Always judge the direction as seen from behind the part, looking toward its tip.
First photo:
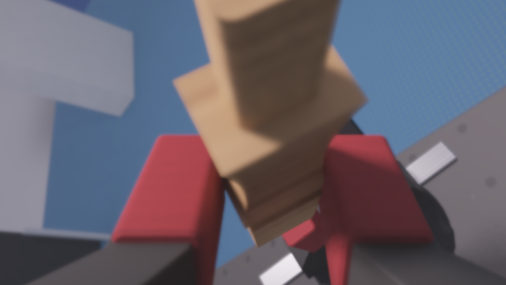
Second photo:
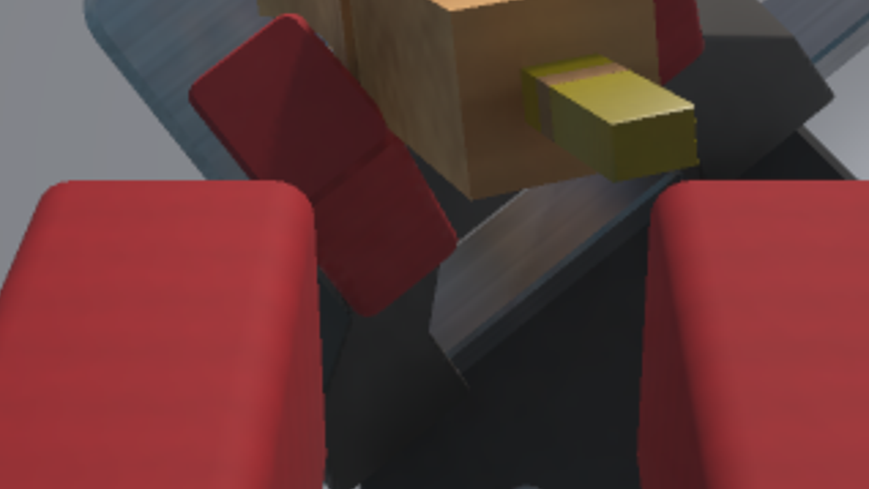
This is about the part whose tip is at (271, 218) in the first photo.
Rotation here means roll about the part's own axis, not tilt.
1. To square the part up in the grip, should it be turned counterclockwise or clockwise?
clockwise
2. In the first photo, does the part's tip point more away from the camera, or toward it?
away
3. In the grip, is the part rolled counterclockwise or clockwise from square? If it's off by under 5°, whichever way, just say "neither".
counterclockwise
